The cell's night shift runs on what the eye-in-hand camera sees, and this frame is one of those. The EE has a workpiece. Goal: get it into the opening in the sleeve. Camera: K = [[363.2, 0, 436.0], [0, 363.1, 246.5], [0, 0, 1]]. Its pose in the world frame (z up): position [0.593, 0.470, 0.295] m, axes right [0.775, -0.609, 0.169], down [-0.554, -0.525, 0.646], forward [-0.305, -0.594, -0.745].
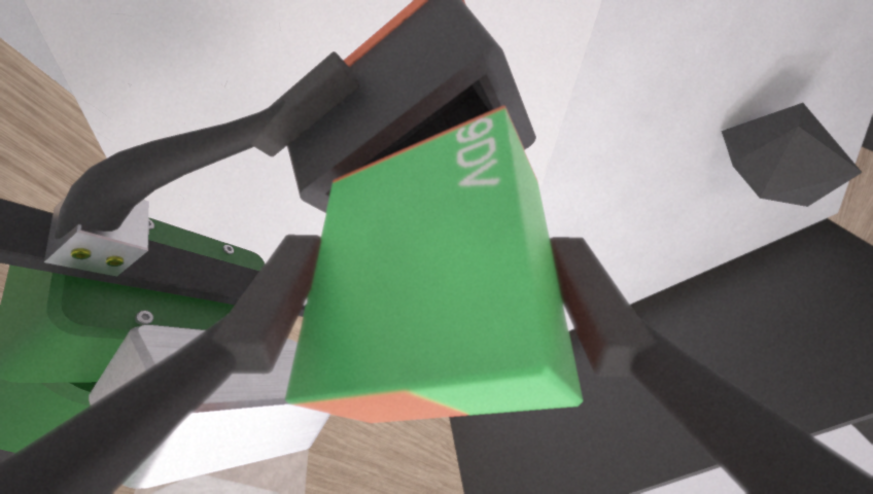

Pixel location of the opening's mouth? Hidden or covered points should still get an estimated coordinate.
[427, 166]
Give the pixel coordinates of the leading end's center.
[435, 178]
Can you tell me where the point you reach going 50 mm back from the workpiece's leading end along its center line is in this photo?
[433, 368]
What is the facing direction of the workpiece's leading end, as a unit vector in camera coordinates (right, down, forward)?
[0.01, -0.83, 0.55]
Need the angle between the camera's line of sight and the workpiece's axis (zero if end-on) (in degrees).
46°
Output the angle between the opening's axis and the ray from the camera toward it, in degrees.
50°
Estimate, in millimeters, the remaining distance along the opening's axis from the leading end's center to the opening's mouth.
10.7 mm
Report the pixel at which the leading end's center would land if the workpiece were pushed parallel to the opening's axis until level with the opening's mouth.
[421, 151]
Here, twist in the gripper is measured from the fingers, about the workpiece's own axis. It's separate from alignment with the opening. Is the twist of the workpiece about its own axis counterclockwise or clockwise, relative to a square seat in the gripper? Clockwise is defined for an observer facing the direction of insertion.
Counterclockwise
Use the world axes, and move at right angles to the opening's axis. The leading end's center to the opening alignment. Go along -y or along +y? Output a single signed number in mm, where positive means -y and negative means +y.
+6.1
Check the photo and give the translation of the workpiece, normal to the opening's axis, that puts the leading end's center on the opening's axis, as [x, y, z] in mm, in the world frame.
[-2.4, -6.1, -2.4]
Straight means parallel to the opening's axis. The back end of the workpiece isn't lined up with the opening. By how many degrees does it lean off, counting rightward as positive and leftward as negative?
-20°
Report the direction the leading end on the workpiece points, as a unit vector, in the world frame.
[0.30, 0.11, -0.95]
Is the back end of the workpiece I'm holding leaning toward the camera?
Yes.
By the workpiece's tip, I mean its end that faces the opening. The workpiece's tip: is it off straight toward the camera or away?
Away, by 10°.
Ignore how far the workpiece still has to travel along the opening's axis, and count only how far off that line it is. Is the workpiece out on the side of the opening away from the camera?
No
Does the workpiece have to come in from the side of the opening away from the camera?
No
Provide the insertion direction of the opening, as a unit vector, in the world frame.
[0.02, 0.36, -0.93]
